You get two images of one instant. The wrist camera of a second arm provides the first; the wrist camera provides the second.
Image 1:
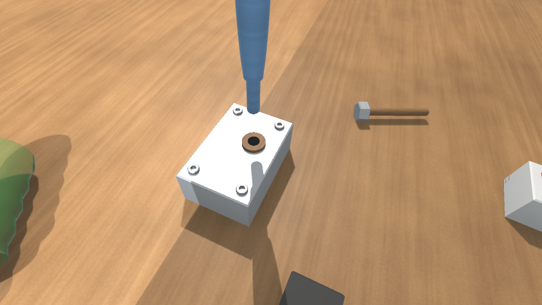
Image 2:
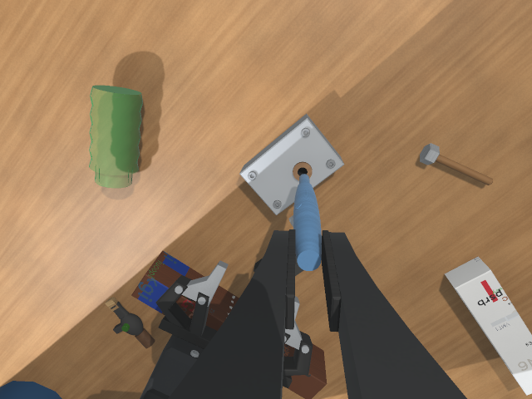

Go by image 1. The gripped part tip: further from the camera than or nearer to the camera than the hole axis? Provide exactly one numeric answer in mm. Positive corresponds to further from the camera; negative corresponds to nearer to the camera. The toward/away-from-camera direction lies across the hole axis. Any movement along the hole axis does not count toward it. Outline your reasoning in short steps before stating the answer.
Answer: Image 1: tip at [253, 110], hole at [253, 141]
Image 2: tip at [304, 178], hole at [302, 172]
Let g be the gap along the axis, d the offset away from image 1's camera, and s the offset to the right in image 1
s ≈ 0.0 mm
In image 1 it looks 12.6 mm out along the axis: 0.65 g + 0.76 d = 12.6
In image 2 it looks 3.4 mm out along the axis: 0.27 g - 0.85 d + 0.45 s = 3.4
Solving: g = 17.5 mm, d = 1.6 mm
So: +1.6

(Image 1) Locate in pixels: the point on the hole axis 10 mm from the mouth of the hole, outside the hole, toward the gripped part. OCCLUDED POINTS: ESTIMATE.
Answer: [253, 125]

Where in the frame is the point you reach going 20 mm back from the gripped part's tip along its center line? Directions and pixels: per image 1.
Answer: [253, 67]

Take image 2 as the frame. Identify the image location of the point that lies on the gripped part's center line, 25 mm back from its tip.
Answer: [305, 194]

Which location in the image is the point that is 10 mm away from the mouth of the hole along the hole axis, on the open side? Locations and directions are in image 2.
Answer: [302, 177]

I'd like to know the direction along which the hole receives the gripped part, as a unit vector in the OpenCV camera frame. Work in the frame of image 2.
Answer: [0.08, -0.35, 0.93]

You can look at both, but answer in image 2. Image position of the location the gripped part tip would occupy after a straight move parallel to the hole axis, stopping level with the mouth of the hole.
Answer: [303, 169]

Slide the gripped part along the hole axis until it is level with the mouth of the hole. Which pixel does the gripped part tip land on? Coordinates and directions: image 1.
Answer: [253, 138]
